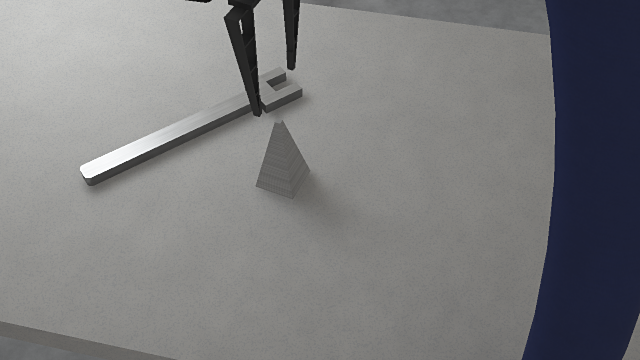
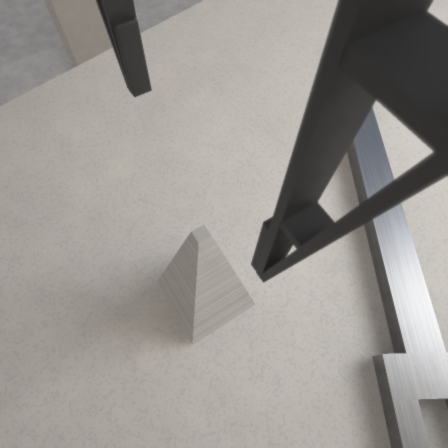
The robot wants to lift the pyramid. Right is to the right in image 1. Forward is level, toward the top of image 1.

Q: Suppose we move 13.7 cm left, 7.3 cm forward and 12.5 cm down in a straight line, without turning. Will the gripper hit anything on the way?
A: Yes
